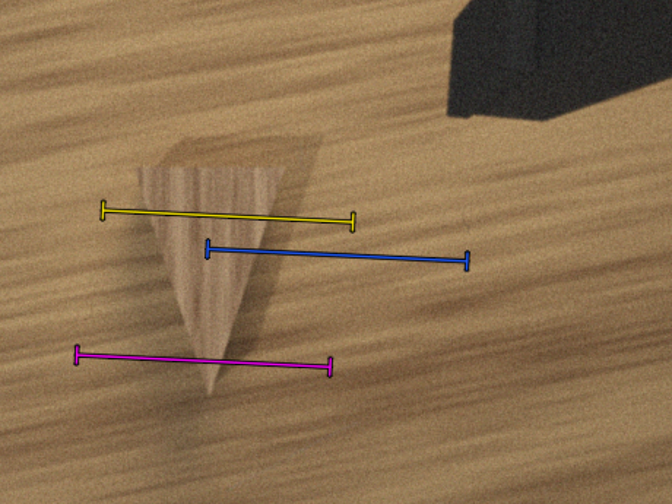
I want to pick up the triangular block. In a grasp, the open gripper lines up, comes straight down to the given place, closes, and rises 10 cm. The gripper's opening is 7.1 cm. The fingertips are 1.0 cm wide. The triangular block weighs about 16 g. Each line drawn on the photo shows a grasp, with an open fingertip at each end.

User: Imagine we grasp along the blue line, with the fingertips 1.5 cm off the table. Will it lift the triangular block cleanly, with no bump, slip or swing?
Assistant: No
